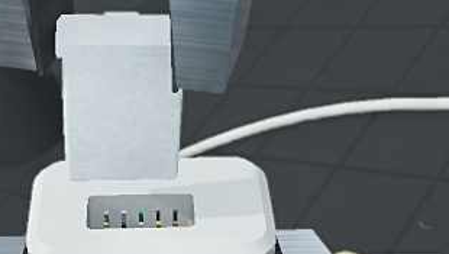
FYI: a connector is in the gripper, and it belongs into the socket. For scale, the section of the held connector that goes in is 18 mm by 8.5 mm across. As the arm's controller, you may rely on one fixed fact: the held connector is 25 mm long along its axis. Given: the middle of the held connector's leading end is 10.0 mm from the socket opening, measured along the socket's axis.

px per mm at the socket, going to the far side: 3.7
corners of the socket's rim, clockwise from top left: (87, 195), (192, 193), (195, 226), (85, 229)
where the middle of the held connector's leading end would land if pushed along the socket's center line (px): (123, 211)
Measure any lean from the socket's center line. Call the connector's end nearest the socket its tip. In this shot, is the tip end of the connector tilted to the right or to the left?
It's tilted to the left.
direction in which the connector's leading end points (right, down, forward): [-0.07, 0.76, 0.64]
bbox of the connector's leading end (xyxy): [66, 149, 178, 181]
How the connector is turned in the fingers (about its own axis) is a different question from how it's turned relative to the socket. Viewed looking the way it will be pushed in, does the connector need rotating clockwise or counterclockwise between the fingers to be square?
clockwise
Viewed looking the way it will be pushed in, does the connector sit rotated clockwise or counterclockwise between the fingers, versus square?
counterclockwise
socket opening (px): (140, 210)
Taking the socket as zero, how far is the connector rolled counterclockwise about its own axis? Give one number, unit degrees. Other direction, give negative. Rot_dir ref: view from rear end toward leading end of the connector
3
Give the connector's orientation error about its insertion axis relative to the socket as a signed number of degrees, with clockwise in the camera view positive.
-3°
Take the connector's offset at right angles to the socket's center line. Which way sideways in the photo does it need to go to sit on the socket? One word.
right
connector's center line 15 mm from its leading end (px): (122, 87)
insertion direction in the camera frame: [-0.02, 0.76, 0.64]
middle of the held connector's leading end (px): (121, 165)
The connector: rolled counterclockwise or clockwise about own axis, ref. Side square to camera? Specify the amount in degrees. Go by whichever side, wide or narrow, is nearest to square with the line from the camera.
counterclockwise, 2°
